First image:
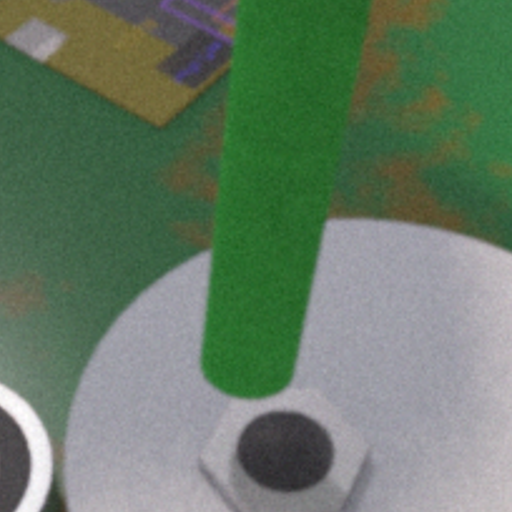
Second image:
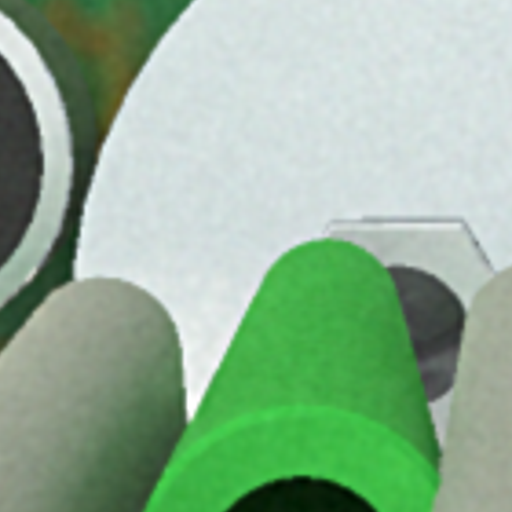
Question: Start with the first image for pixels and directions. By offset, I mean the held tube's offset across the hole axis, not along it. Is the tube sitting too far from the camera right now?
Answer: Yes

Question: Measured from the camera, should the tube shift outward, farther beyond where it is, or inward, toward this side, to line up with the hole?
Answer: Inward

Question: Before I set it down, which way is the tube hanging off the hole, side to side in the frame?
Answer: Left

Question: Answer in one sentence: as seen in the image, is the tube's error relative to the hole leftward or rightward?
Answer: Its error is leftward.

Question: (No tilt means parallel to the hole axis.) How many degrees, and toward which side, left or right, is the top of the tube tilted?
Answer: 2 degrees, right

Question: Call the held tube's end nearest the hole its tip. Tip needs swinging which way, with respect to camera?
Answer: Away from the camera.
